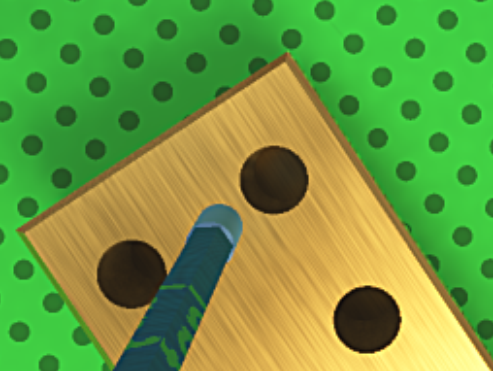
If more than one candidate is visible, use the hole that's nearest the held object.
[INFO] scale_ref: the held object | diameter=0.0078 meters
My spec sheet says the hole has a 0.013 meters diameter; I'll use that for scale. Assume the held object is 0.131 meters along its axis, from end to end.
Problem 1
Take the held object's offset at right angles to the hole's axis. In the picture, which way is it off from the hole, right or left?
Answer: left

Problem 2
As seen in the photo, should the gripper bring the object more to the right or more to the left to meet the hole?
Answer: It should bring it more to the right.

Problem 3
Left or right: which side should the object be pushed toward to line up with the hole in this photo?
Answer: right

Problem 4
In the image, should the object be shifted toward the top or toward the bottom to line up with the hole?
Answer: Toward the top

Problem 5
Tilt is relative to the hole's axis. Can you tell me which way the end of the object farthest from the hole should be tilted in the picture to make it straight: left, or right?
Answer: Right

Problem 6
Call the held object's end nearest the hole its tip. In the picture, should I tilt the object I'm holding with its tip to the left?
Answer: Yes

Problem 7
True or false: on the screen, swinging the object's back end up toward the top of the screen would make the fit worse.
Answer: False

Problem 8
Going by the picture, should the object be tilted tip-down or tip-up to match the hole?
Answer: tip-down
